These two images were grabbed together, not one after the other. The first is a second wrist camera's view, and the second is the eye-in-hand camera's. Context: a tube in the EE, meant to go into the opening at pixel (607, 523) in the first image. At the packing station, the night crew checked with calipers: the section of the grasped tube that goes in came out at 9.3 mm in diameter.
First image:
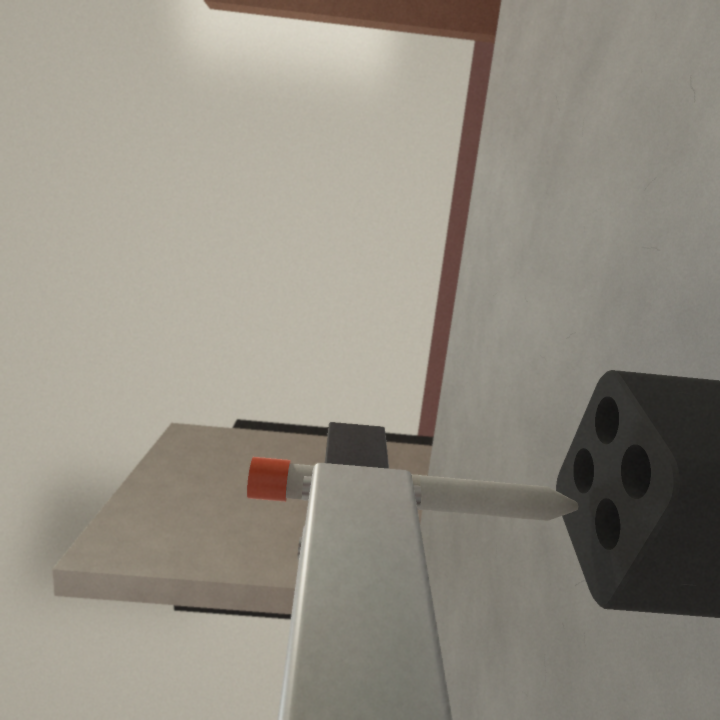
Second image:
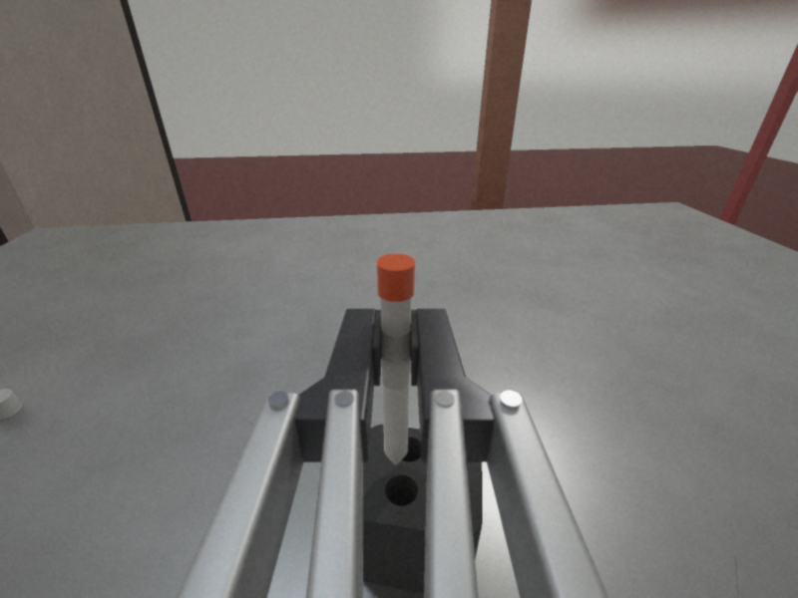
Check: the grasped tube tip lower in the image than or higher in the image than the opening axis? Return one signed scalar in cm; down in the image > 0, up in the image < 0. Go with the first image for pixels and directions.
-0.4
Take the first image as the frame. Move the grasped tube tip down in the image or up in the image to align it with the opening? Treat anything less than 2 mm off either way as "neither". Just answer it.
down
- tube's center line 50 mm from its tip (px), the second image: [395, 369]
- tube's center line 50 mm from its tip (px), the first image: [399, 490]
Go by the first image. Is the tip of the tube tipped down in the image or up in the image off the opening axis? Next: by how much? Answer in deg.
0°
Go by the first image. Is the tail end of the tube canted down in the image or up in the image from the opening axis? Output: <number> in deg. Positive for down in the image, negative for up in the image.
0
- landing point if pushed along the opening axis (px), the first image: [590, 507]
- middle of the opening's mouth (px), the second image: [401, 489]
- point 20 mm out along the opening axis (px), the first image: [532, 517]
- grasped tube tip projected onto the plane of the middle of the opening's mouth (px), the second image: [395, 468]
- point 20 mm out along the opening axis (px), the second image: [401, 457]
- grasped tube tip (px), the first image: [576, 506]
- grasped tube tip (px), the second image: [395, 462]
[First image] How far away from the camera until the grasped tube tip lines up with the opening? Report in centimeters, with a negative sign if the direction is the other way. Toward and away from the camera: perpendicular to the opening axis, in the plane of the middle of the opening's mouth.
-0.9
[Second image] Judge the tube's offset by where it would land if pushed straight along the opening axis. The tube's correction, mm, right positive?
2 mm
